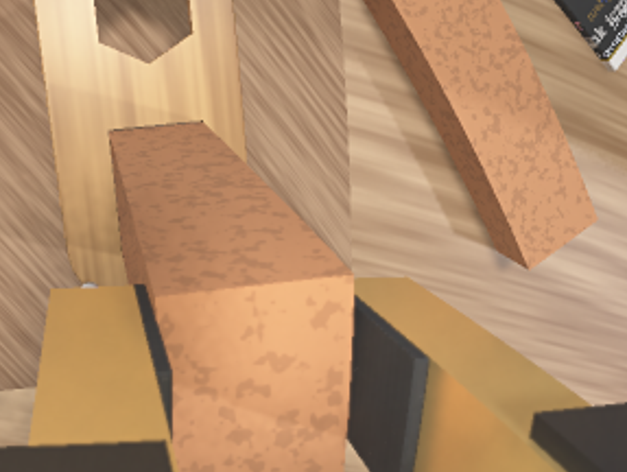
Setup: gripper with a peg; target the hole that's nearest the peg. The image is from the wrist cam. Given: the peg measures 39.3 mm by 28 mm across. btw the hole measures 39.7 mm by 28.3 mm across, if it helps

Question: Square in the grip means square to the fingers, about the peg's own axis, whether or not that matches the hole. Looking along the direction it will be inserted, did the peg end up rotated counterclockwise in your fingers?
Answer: Yes

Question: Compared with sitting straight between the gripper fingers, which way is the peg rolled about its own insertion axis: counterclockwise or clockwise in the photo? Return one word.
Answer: counterclockwise

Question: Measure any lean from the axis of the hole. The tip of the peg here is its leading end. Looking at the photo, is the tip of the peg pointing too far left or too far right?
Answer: It's pointing too far left.

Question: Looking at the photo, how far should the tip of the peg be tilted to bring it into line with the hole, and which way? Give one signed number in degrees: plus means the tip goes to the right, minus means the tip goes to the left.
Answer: 2°

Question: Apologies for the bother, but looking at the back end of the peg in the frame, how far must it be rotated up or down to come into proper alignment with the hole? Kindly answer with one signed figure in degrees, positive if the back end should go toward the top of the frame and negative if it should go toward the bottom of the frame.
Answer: +4°

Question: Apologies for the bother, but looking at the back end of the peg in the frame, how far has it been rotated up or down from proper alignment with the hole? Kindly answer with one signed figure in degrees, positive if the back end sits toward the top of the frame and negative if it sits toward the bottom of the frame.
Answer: -4°

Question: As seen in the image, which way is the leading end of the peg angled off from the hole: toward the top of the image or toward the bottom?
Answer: top
